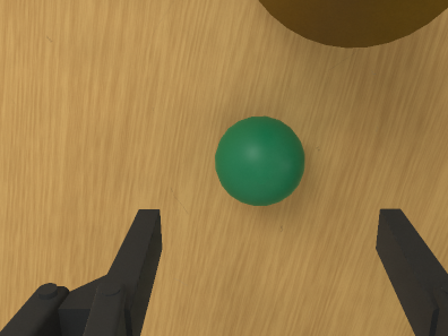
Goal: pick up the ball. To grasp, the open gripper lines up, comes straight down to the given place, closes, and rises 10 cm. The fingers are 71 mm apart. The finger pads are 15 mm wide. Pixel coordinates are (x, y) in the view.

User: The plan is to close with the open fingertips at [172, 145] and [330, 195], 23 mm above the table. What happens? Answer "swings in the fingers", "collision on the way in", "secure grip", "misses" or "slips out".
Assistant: secure grip
